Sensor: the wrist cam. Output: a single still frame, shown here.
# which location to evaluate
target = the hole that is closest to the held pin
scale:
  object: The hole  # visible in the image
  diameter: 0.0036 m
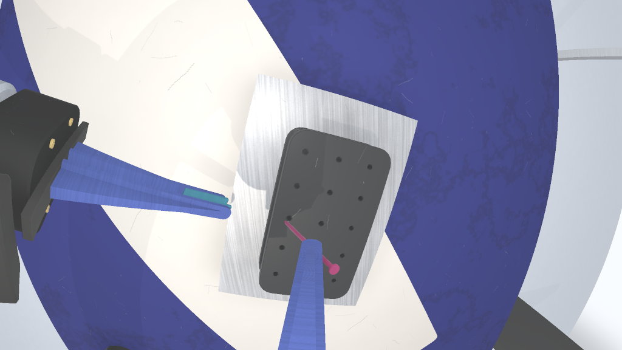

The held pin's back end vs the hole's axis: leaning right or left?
Right

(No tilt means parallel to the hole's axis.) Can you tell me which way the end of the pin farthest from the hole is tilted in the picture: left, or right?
Right

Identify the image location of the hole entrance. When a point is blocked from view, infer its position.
(289, 218)

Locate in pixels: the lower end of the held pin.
(284, 220)

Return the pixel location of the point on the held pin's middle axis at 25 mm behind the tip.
(300, 236)

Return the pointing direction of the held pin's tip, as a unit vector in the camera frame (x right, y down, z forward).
[-0.44, -0.21, 0.88]

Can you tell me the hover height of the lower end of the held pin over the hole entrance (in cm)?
0.0

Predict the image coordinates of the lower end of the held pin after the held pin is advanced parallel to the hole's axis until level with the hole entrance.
(284, 220)

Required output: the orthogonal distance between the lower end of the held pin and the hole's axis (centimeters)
0.3
